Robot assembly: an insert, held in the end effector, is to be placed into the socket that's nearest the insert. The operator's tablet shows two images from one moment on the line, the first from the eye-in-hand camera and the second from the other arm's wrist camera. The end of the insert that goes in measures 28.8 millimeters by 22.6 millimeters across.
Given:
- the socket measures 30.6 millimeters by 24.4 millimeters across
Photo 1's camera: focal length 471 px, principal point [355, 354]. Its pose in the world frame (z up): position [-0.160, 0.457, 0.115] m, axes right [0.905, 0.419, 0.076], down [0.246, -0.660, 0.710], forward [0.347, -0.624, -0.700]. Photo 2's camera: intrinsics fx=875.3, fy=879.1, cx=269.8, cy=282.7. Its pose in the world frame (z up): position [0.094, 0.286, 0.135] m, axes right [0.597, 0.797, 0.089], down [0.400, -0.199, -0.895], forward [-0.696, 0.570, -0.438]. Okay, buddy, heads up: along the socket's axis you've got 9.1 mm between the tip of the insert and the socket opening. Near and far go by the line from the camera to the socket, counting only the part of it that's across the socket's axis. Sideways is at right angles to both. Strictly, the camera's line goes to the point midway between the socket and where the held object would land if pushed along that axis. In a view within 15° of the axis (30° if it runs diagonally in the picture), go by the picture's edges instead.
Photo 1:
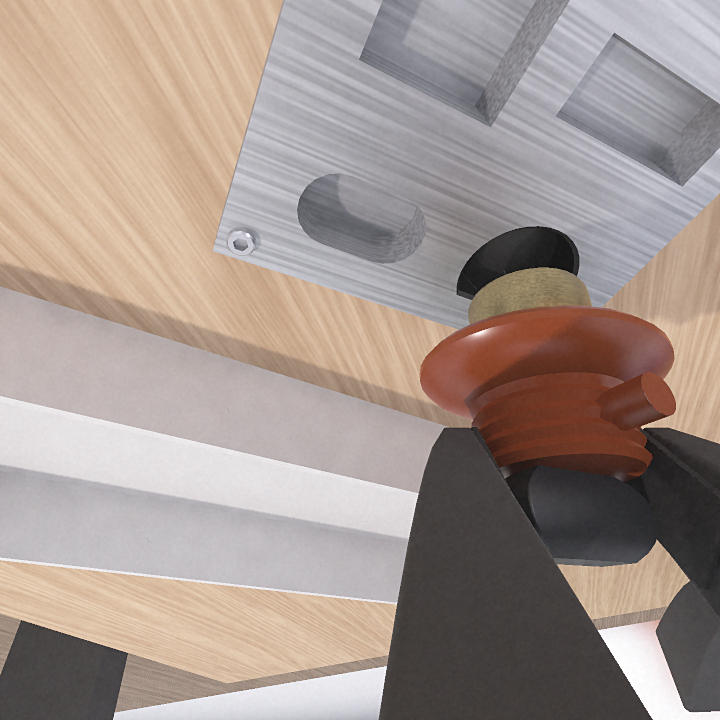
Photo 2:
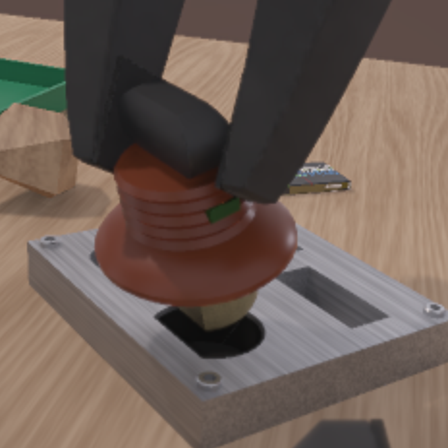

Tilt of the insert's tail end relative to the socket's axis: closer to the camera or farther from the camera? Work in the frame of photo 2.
Closer

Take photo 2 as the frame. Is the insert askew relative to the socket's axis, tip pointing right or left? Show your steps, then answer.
Tip at [206, 298]
50 mm back along its center line: [176, 136]
If it were straight, that would be at [218, 120]
The difference has a component of 40.1 px left
At about 4.1 px/mm, that's 40.1 / 4.1 = 9.8 mm
Its tail end leans asin(9.8 / 50) = 11° that way, so its tip points right
So: Right

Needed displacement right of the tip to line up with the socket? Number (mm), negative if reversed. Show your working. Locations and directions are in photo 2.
Tip at [206, 298], socket at [207, 328]
Gap along the axis ≈ 9.1 mm
Pushed straight in, it lands at [204, 327]
Its miss has a component of 2.7 px left
Scale that way ≈ 3.59 px/mm
Offset = 2.7 / 3.59 = 0.8 mm
So: 0.8
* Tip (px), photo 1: [524, 302]
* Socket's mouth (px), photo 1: [517, 280]
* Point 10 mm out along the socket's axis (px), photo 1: [529, 304]
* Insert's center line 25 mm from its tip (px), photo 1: [544, 392]
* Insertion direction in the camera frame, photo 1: [-0.08, -0.71, 0.70]
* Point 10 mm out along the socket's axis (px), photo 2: [209, 296]
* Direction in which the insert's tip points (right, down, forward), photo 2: [0.10, 0.79, 0.60]
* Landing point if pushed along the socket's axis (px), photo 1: [513, 281]
